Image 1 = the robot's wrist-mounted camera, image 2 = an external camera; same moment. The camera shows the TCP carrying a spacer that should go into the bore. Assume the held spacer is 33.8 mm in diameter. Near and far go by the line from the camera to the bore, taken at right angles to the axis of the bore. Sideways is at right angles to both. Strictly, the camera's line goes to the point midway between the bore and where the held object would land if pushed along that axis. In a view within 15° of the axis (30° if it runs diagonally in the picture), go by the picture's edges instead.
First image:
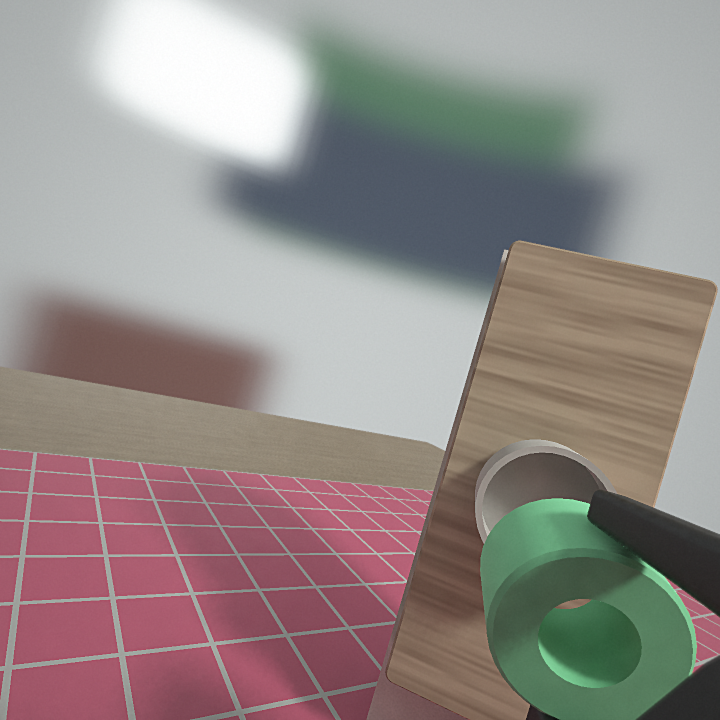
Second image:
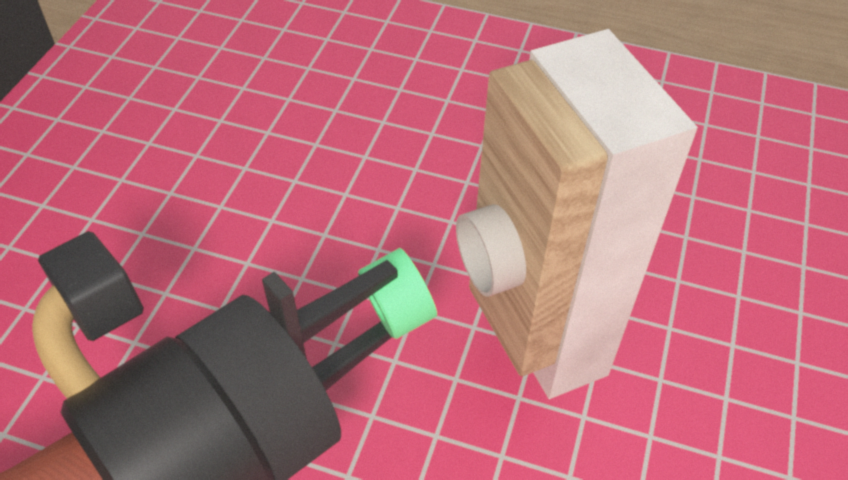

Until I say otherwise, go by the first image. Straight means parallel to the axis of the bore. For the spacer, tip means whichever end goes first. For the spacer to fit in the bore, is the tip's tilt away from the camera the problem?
No

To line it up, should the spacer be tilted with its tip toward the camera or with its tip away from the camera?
Tilt it 11° with its tip away from the camera.

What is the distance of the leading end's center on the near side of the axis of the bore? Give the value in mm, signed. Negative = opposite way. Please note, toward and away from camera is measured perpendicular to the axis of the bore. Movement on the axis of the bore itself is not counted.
-4

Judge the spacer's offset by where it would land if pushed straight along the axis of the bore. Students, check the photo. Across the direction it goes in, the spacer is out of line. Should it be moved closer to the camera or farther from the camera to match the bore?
Closer

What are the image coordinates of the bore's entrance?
(546, 515)

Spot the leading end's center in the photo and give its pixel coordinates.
(561, 573)

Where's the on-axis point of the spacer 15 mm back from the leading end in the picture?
(579, 621)

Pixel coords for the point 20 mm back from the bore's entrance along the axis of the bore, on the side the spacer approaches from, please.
(560, 539)

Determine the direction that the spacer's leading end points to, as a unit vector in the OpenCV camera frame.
[0.21, -0.12, 0.97]

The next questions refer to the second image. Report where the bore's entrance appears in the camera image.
(474, 255)

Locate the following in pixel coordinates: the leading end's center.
(417, 282)

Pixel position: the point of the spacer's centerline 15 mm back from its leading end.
(387, 299)

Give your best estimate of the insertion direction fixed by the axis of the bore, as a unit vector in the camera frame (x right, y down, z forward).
[0.92, -0.30, 0.26]

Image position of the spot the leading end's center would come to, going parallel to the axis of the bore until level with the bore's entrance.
(473, 263)

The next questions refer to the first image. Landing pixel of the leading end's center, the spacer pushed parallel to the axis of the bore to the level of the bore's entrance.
(542, 534)

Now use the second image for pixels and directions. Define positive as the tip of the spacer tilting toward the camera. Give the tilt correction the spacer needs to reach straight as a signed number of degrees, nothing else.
-6

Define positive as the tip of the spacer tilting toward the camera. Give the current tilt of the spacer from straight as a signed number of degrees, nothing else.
6
